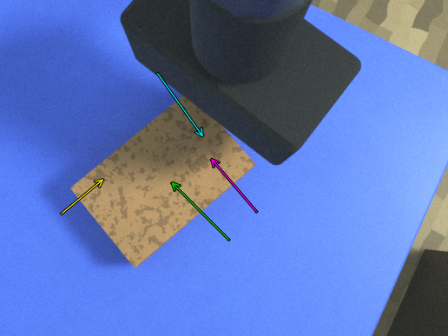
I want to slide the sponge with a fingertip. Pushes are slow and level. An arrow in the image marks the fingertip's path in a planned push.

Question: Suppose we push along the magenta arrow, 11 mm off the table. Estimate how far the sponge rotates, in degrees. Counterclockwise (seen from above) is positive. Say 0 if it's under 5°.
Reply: 24
